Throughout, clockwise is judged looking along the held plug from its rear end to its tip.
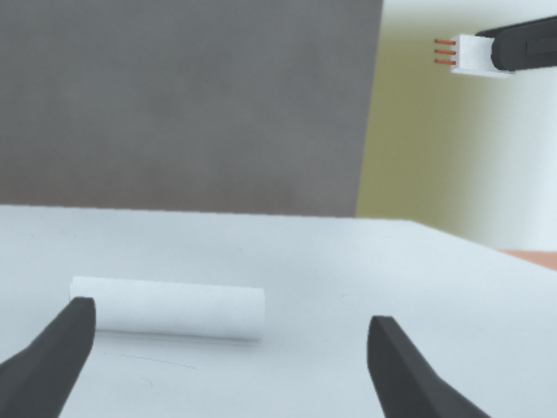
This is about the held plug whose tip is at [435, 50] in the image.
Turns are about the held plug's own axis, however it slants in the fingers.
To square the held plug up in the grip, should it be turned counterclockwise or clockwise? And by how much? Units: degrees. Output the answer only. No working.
counterclockwise, 17 degrees
